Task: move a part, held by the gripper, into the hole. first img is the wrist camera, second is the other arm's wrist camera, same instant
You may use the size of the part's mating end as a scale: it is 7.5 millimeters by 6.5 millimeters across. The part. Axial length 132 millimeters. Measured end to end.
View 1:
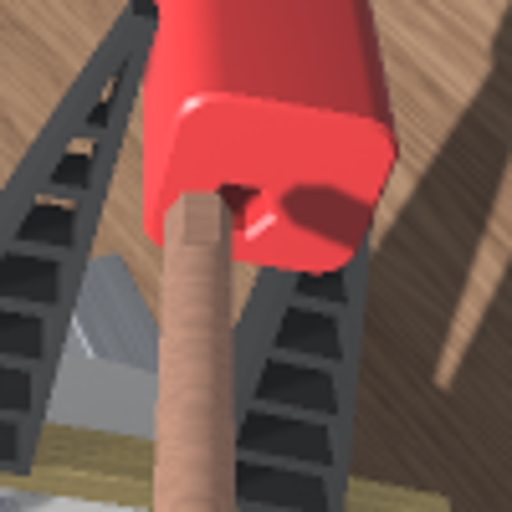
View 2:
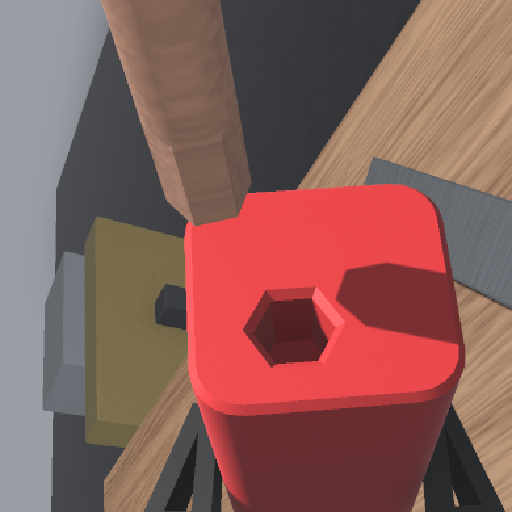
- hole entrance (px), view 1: [236, 211]
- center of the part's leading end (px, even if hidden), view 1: [199, 211]
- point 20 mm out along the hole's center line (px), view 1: [244, 326]
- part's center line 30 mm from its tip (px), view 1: [195, 405]
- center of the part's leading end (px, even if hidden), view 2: [210, 195]
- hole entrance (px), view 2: [294, 326]
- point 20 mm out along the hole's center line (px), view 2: [286, 183]
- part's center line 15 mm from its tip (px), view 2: [173, 50]
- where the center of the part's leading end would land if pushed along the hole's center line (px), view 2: [223, 264]
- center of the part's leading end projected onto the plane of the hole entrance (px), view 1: [197, 156]
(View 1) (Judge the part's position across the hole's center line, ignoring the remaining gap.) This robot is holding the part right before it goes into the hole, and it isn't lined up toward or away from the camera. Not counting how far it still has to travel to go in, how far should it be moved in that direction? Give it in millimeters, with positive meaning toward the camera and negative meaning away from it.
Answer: -9.1 mm
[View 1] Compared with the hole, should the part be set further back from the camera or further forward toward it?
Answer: Further back
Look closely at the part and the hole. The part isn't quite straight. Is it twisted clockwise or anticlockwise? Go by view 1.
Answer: anticlockwise
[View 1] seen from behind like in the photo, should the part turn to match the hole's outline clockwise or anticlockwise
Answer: clockwise
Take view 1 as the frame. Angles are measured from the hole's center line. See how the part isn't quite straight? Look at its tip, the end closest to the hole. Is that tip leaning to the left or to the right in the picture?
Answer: Right
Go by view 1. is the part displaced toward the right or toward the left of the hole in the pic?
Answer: toward the left
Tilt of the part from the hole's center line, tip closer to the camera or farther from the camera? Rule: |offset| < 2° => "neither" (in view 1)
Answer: neither
